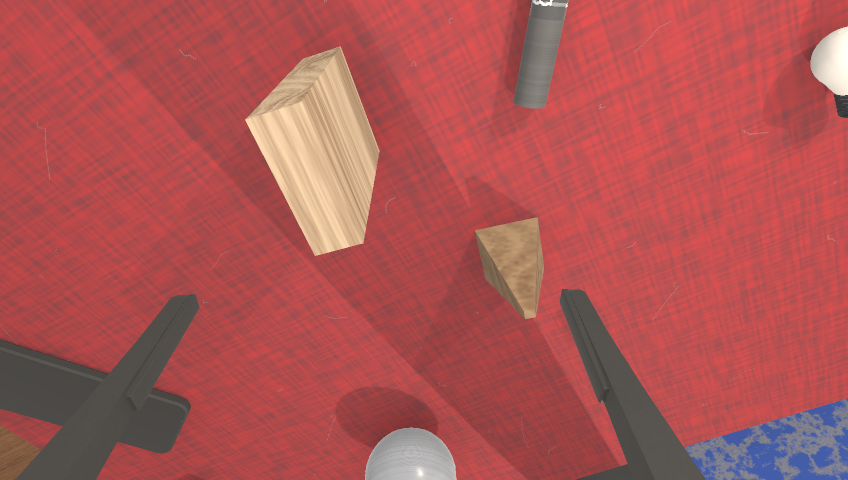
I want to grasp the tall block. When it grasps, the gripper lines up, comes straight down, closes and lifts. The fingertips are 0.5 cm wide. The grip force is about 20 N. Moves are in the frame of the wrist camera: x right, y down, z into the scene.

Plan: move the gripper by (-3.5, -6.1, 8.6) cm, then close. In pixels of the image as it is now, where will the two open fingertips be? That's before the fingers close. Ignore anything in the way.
(212, 134) and (424, 131)

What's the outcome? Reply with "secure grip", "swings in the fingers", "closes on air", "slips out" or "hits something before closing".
secure grip

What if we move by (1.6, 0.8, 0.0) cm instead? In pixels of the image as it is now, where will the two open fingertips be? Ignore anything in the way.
(260, 331) and (622, 325)

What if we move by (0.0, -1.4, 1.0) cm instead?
(215, 243) and (550, 238)
